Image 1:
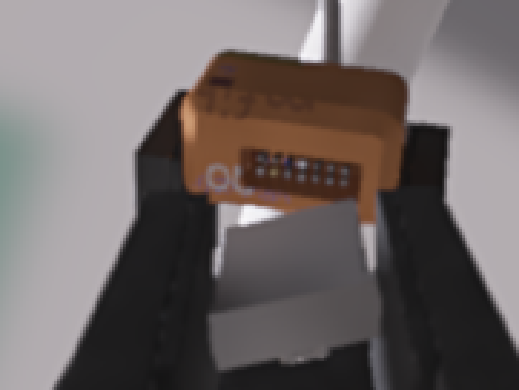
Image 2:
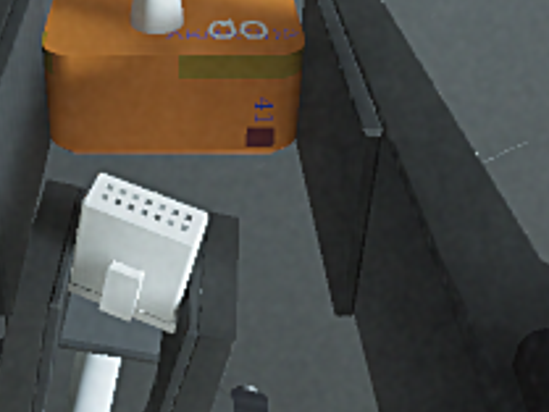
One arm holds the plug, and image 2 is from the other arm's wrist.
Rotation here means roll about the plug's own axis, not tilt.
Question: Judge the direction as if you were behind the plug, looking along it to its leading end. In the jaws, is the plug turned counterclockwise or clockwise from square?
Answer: counterclockwise
